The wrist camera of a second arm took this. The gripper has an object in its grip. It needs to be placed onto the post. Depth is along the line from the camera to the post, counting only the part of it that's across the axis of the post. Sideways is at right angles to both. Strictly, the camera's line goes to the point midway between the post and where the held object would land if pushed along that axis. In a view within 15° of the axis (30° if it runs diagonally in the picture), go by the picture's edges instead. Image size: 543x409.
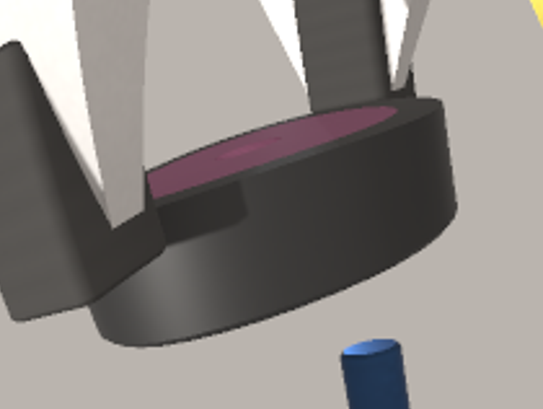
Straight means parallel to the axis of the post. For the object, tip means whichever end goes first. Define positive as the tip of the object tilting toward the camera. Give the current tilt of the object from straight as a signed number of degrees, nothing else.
-9.6
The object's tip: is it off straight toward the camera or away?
Away, by 9.6°.
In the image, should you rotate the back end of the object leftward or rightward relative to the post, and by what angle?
Rightward, 6.1°
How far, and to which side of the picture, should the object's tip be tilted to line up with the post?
6.1° to the left
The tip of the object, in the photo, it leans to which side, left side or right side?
right
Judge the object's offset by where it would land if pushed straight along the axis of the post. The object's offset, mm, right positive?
-9.0 mm
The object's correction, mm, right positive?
9.0 mm
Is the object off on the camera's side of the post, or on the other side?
the other side
